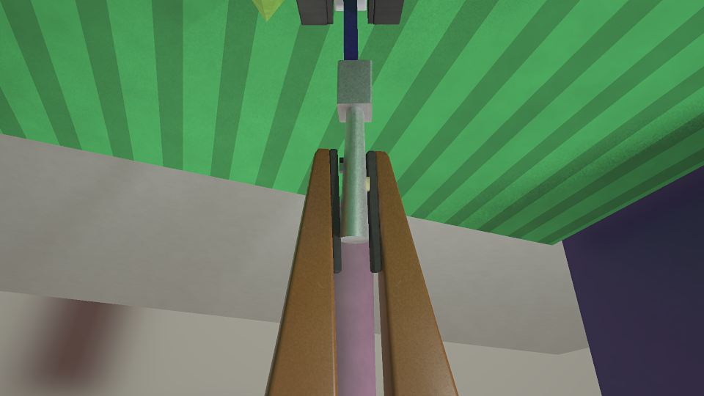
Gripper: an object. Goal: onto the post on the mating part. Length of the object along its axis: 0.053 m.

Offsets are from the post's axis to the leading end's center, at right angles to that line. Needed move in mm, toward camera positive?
-1.2 mm

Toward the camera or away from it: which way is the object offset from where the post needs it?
Toward

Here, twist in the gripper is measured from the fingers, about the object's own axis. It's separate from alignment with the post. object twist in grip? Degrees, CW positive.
-15°

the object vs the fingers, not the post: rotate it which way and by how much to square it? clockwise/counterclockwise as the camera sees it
clockwise, 15°

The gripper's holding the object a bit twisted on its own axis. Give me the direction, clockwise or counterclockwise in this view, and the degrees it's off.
Counterclockwise, 15°

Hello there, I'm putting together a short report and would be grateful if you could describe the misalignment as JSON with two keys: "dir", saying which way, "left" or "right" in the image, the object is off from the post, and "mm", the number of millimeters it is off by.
{"dir": "right", "mm": 1.4}

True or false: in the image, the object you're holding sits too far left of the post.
False
